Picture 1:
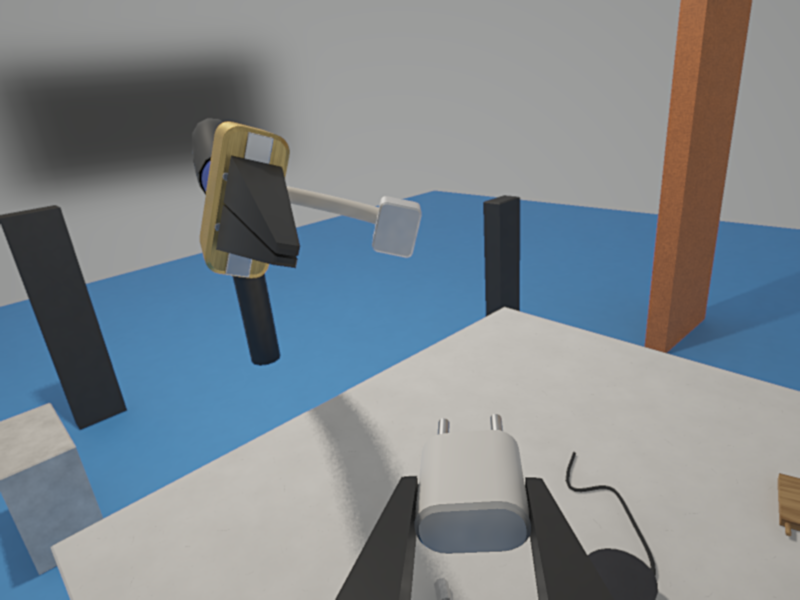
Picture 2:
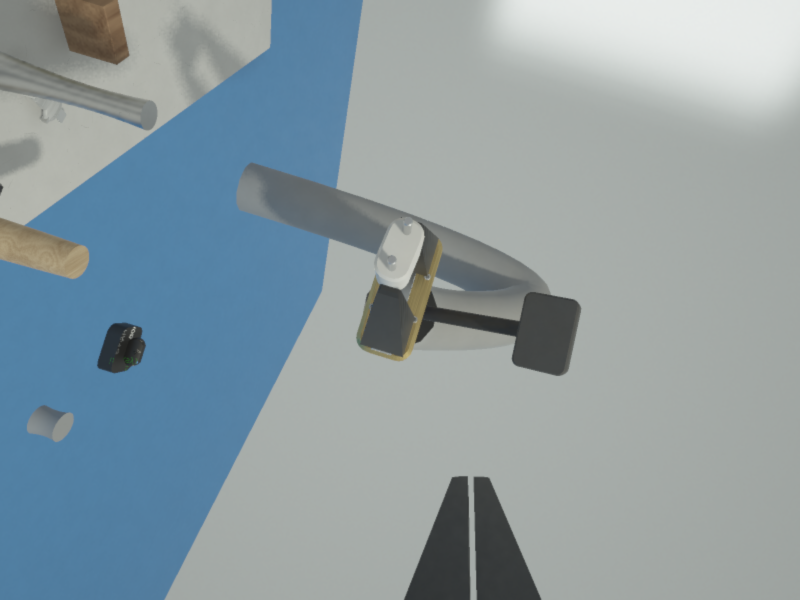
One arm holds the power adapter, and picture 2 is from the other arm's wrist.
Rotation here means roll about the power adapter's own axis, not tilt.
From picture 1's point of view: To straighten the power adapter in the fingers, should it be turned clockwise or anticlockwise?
clockwise
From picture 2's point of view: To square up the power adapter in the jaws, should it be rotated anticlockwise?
yes
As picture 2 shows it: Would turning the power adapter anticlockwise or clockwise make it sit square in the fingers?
anticlockwise
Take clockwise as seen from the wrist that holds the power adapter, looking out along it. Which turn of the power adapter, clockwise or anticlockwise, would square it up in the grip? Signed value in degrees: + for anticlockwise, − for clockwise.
-5
